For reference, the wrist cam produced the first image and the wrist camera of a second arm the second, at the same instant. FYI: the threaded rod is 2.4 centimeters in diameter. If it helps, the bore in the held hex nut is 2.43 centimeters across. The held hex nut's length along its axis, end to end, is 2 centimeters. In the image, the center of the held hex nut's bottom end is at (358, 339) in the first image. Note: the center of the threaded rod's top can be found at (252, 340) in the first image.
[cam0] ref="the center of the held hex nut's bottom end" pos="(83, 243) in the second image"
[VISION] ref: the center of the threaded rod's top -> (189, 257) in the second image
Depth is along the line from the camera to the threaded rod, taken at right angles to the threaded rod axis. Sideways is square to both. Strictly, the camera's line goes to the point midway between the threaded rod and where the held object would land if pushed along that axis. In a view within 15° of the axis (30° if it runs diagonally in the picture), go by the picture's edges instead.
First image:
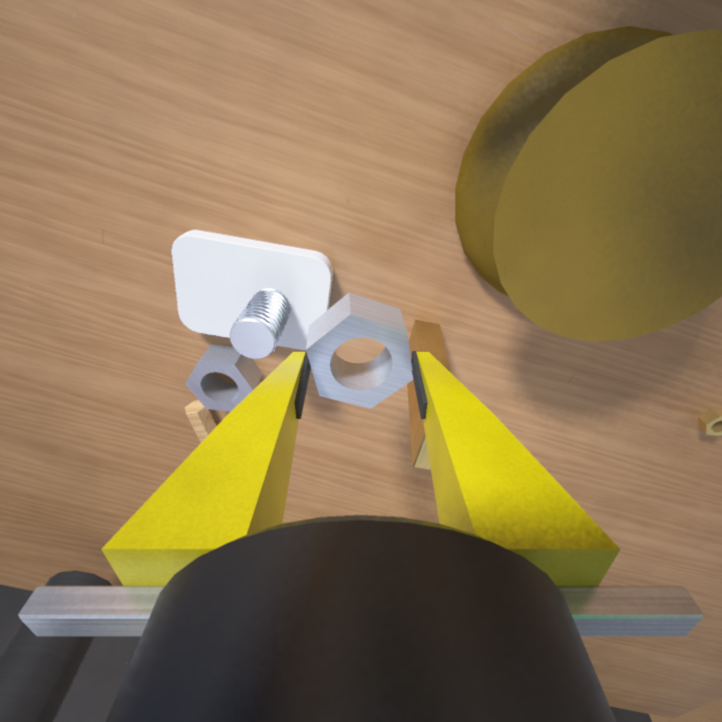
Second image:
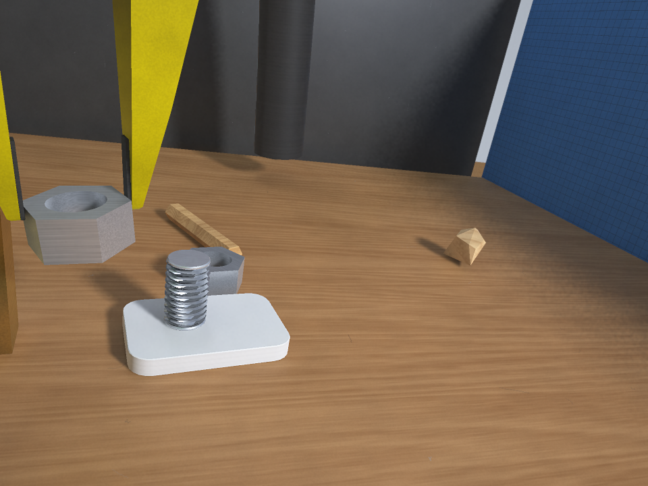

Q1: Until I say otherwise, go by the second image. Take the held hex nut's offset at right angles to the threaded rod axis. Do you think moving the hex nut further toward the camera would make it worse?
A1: Yes
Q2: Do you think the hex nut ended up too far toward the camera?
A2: Yes
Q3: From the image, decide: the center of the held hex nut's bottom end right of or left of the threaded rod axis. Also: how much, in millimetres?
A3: 49 mm left
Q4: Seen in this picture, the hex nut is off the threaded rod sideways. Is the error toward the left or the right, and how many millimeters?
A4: Toward the left, 49 mm
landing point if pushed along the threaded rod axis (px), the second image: (83, 281)
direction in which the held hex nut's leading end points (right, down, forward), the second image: [-0.07, 0.89, 0.44]
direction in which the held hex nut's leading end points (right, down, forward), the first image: [-0.05, -0.53, 0.85]
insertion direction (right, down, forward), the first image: [0.06, -0.55, 0.84]
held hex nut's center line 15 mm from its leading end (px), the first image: (360, 357)
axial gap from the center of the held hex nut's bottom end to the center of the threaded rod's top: 19 mm
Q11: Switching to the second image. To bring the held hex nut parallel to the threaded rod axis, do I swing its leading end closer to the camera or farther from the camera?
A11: closer
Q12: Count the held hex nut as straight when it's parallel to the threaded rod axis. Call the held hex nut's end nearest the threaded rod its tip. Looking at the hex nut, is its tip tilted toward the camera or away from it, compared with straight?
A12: away
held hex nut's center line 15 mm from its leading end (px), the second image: (78, 212)
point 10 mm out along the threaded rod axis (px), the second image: (190, 240)
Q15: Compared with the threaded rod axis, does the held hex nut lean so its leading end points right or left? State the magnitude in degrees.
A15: 6° right
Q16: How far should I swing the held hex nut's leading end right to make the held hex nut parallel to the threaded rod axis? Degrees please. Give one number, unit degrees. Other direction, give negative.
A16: -6
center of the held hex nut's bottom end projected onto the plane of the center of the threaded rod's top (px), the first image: (361, 319)
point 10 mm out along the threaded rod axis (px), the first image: (246, 350)
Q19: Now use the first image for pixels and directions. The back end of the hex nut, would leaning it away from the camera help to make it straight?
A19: Yes
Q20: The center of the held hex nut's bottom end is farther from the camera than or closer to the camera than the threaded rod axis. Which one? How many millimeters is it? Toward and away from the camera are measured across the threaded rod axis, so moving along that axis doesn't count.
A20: 32 mm closer
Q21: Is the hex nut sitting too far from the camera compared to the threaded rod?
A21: No
